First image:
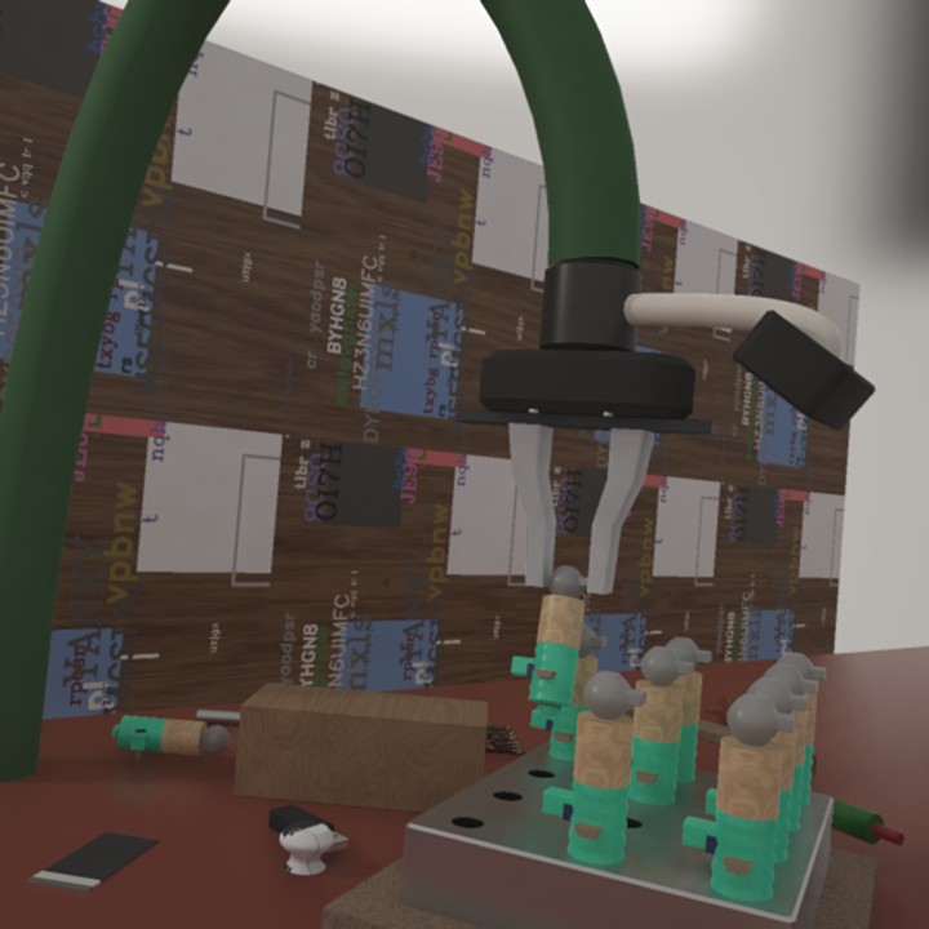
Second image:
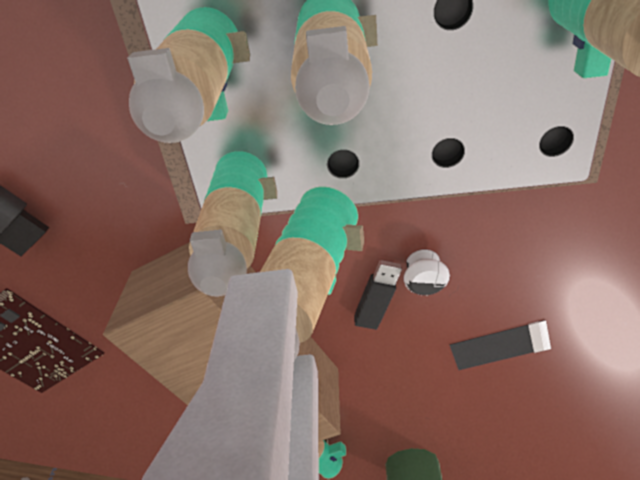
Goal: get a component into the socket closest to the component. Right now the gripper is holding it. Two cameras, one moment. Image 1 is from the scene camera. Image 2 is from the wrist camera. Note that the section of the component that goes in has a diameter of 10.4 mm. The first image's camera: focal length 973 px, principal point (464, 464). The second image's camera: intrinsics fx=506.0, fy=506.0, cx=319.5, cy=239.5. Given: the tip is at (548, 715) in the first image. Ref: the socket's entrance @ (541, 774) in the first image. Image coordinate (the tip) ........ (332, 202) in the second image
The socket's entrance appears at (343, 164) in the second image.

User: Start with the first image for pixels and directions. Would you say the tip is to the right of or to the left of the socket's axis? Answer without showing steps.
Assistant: right
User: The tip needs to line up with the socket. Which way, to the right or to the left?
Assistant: left
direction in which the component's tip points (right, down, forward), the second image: [0.30, -0.63, 0.72]
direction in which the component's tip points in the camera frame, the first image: [-0.17, 0.93, -0.31]
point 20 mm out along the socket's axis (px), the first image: (544, 727)
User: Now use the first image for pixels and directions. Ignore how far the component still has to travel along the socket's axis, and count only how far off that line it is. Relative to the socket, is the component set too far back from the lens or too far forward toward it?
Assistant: Too far back from the lens, 4.2 mm.
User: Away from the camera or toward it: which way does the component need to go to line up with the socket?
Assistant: toward
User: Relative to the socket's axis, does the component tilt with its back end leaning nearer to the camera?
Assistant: no
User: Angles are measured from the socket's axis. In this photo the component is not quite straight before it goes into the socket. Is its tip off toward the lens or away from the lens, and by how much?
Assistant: Toward the lens, 17°
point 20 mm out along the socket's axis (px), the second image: (345, 192)
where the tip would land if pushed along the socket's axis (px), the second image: (331, 166)
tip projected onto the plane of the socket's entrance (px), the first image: (544, 771)
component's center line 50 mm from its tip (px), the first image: (563, 603)
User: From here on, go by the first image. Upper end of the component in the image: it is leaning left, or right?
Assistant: right
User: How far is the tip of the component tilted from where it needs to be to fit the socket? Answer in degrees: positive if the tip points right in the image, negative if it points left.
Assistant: -3°
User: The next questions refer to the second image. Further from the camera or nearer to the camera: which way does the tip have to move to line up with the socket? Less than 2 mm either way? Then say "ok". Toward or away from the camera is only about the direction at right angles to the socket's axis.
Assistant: ok
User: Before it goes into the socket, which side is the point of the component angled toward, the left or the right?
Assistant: It's angled toward the right.
